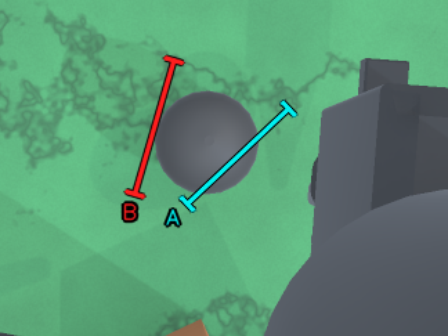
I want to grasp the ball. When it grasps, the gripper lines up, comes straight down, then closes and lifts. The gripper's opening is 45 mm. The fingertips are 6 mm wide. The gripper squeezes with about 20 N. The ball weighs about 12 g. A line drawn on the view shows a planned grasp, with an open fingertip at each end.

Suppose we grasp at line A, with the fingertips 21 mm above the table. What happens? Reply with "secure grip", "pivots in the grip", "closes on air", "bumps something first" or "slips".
slips
